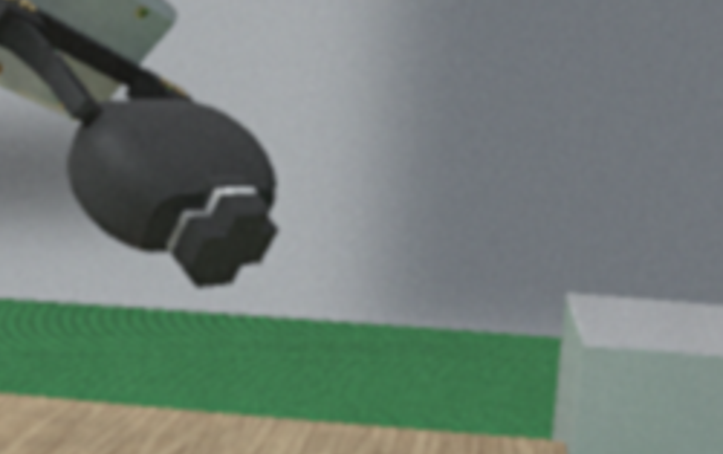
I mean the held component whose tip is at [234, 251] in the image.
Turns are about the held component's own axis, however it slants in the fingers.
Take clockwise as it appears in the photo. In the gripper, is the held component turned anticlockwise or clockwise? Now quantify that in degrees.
Anticlockwise, 23°
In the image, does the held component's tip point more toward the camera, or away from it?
Toward
